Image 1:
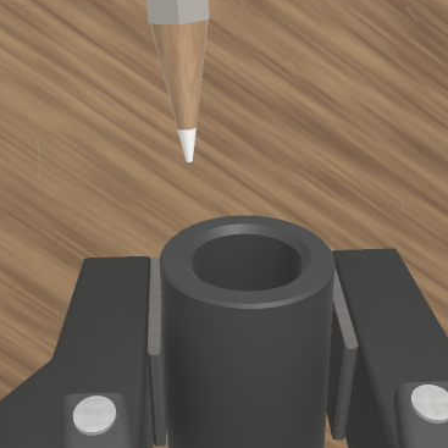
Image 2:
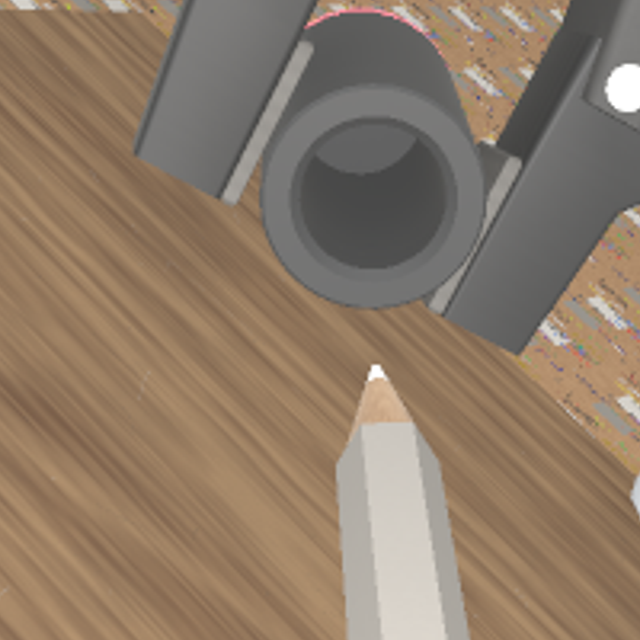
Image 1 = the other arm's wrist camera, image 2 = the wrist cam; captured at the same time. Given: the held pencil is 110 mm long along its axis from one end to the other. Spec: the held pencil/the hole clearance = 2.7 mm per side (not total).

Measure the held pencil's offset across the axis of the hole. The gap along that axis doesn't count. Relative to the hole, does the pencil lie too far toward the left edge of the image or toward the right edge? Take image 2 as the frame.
It lies too far toward the left edge.

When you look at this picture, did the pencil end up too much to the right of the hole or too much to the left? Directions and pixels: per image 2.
left

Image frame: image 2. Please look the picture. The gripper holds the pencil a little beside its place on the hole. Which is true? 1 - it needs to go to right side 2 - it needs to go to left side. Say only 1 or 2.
1

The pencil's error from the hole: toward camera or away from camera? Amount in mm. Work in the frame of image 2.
Away from camera, 14.5 mm.

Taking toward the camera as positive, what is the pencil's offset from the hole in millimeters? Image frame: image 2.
-14.5 mm

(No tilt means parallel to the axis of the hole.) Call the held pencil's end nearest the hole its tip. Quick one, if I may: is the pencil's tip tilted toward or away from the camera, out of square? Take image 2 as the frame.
Toward
